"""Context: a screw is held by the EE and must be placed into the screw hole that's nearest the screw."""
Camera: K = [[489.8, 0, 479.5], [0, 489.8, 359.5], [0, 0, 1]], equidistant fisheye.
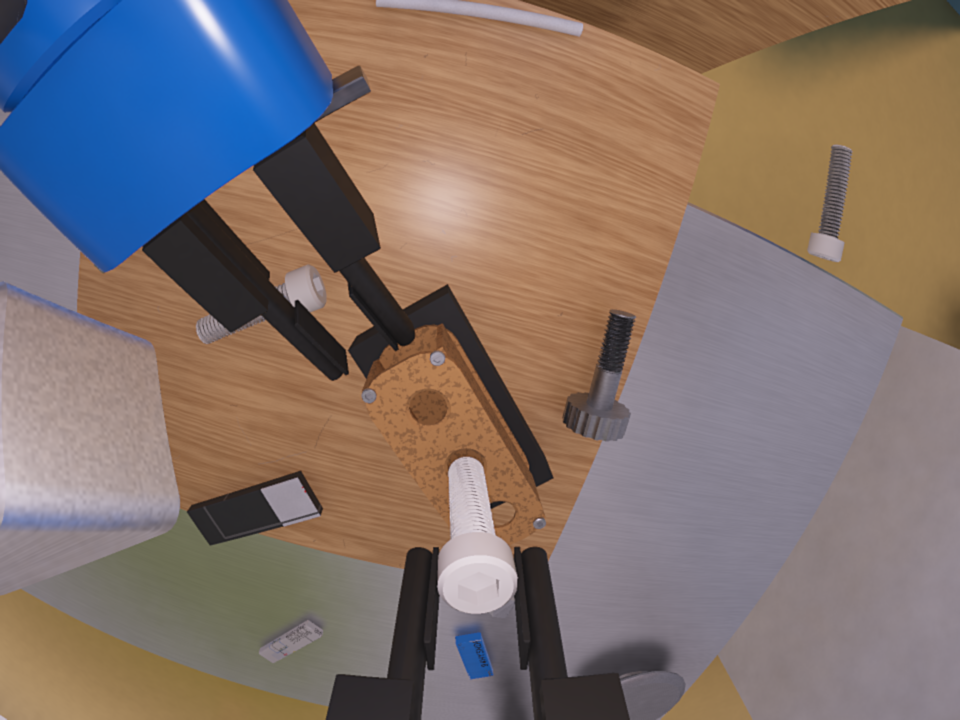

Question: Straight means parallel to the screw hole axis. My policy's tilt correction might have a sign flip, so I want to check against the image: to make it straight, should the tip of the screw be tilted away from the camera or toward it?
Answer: The tip should be tilted toward the camera.
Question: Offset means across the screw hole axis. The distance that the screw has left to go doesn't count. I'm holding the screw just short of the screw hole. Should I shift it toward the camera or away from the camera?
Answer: I should shift it away from the camera.
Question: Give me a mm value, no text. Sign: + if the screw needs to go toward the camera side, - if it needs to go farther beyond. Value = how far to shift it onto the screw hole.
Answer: -1.0
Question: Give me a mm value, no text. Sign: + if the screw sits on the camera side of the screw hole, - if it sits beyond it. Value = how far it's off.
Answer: 1.0
